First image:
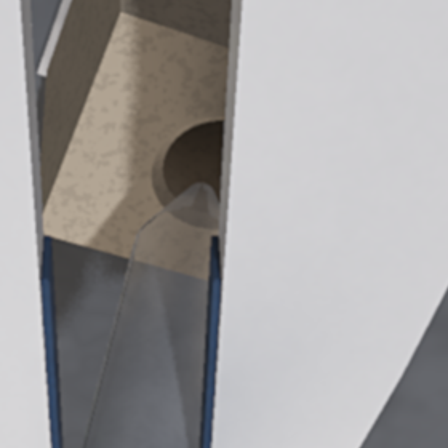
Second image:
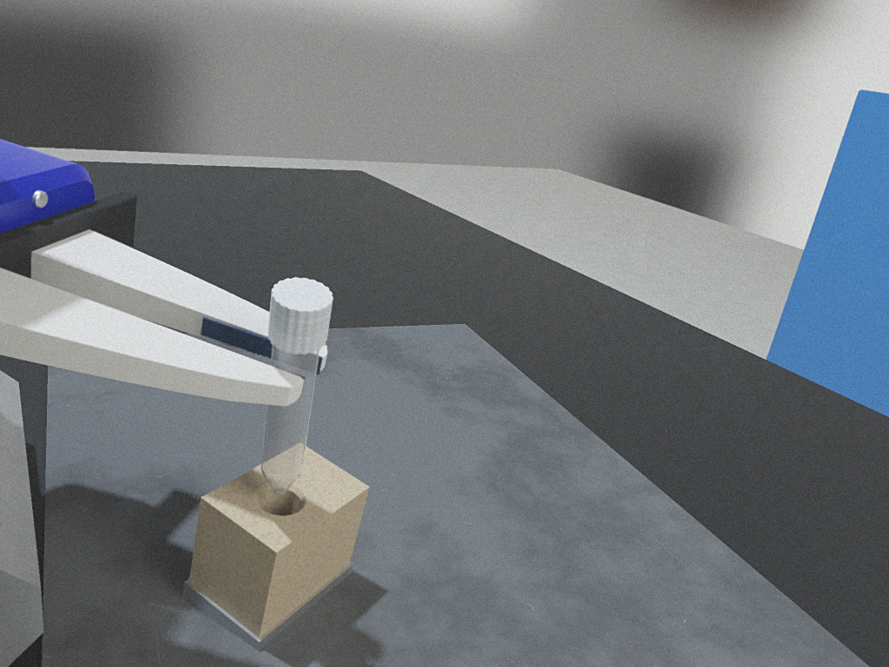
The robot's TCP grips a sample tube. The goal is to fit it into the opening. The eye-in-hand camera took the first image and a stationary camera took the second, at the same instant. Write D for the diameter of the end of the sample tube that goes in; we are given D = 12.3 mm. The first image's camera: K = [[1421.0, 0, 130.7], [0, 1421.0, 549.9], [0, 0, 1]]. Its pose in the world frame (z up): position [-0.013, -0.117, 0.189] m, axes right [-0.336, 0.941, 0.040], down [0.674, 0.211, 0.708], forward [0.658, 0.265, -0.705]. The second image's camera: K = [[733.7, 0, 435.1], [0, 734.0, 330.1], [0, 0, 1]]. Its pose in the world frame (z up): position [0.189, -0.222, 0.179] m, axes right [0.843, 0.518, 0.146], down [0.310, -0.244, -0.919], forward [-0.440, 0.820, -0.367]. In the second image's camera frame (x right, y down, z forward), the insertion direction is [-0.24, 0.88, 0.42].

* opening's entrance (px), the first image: [219, 175]
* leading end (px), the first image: [201, 194]
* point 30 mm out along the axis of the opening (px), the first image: [230, 352]
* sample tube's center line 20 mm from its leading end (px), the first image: [176, 308]
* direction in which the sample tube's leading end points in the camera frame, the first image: [0.17, -0.77, 0.62]
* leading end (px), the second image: [278, 492]
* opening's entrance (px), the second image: [280, 498]
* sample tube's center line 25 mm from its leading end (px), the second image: [285, 433]
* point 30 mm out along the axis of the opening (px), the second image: [296, 419]
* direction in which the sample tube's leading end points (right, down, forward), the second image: [-0.20, 0.80, 0.56]
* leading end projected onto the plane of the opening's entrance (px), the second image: [277, 502]
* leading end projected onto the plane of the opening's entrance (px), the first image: [200, 173]

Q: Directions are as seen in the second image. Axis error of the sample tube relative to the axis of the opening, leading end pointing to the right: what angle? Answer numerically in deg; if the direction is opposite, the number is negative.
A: 3

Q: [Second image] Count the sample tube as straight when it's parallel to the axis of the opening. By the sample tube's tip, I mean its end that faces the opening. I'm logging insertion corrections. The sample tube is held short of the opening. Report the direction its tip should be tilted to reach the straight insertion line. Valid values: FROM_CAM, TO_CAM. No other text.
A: TO_CAM

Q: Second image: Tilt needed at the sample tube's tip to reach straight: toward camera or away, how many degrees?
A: Toward, 9°

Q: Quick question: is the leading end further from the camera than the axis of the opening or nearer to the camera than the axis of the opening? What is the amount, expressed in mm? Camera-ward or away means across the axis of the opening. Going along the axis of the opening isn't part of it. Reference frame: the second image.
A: 2.1 mm nearer

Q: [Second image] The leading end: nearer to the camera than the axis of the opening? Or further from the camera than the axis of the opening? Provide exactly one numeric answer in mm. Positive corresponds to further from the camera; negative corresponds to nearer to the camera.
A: -2.1
